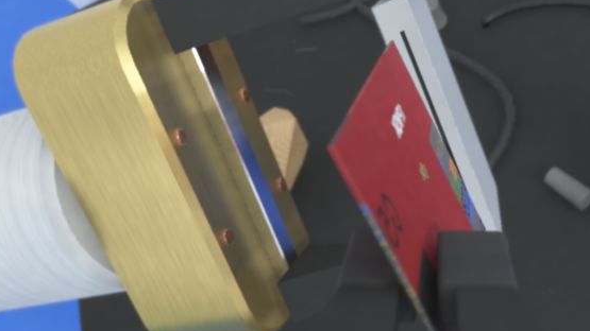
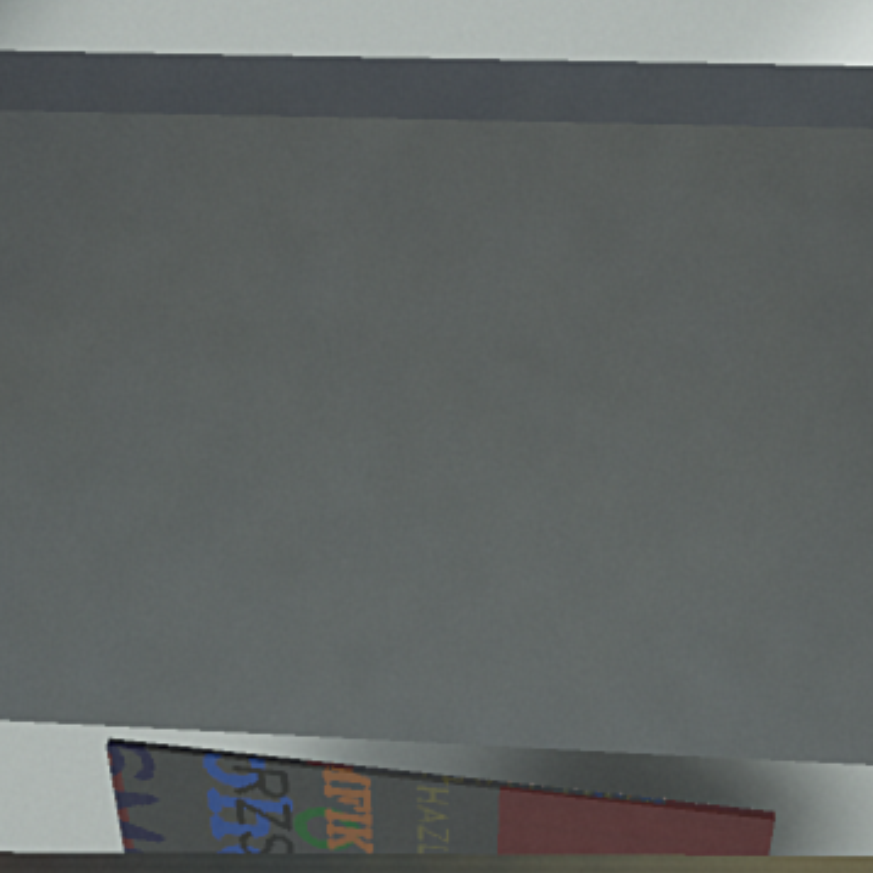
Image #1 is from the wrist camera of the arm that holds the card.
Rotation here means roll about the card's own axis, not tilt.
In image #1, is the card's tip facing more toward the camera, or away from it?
Away

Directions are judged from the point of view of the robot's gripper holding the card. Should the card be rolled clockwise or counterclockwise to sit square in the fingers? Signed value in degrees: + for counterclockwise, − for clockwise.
-27
